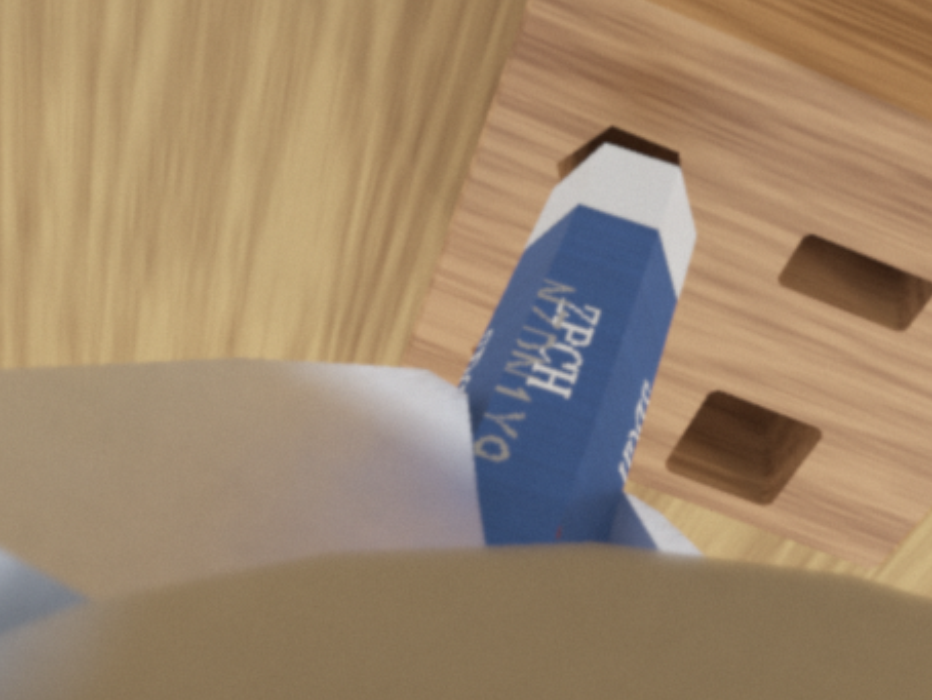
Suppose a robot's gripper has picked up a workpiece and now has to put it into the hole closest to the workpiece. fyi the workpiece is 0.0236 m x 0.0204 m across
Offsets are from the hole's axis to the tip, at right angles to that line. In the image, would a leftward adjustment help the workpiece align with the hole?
Yes
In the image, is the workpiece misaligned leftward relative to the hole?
No
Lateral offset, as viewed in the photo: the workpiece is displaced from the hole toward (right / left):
Right
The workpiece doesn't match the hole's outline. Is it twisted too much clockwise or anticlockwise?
anticlockwise
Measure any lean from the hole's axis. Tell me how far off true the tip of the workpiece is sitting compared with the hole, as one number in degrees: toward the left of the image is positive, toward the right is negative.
-5°
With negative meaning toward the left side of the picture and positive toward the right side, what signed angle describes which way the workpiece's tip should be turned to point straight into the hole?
-5°
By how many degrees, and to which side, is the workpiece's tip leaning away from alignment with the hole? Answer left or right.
5 degrees, right
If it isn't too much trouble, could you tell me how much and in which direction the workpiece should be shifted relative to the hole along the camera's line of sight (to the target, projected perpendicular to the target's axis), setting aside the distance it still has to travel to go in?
7.3 mm away from the camera
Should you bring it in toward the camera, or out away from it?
Out away from it
